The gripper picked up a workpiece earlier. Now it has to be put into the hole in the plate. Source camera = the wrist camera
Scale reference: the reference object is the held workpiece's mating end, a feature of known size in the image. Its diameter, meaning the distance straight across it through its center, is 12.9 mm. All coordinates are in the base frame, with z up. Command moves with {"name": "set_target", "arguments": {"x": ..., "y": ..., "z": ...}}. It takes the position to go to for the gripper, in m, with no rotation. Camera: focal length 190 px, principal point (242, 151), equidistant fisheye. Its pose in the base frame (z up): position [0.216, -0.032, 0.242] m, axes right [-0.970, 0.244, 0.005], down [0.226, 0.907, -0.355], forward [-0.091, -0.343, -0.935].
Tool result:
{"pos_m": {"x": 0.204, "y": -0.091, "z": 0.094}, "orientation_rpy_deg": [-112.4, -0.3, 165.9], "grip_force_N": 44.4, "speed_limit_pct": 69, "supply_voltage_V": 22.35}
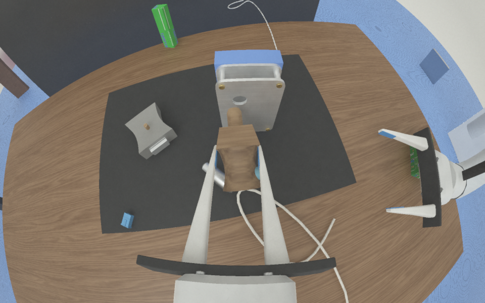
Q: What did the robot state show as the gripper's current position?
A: {"x": 0.204, "y": -0.091, "z": 0.094}
